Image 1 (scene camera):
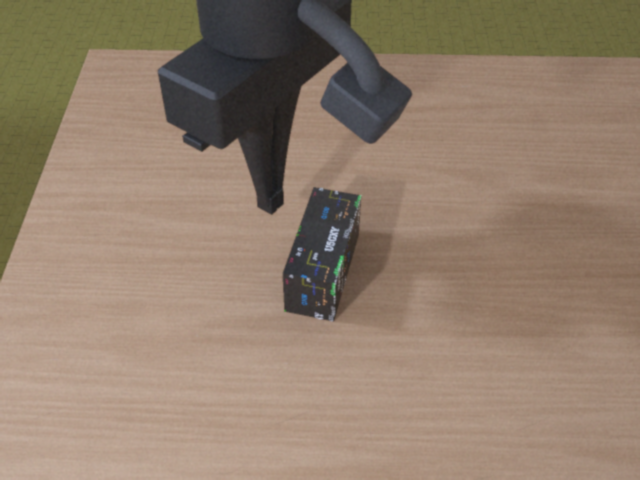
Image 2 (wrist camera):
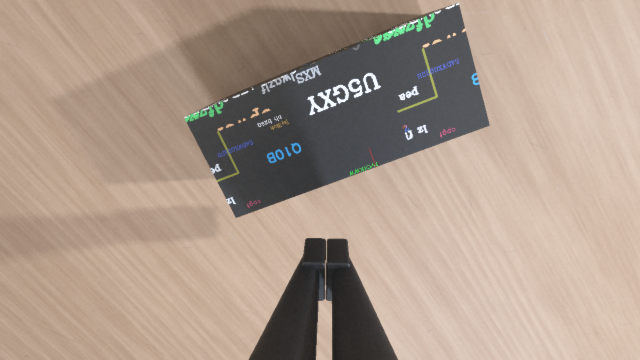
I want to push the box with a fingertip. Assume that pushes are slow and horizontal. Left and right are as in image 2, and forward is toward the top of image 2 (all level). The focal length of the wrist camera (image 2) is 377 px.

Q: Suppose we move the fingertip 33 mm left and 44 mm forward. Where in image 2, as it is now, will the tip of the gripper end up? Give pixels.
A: (223, 132)

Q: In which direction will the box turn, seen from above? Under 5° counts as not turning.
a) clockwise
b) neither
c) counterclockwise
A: a

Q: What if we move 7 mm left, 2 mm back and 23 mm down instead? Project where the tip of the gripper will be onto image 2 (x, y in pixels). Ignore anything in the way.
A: (310, 231)

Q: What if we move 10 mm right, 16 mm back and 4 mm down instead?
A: (353, 288)

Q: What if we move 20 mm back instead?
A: (325, 303)

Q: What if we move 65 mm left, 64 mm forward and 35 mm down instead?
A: (162, 64)

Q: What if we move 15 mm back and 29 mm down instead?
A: (326, 250)

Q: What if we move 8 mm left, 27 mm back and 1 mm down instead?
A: (304, 315)

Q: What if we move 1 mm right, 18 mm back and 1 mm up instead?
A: (328, 299)

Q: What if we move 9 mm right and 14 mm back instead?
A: (350, 289)
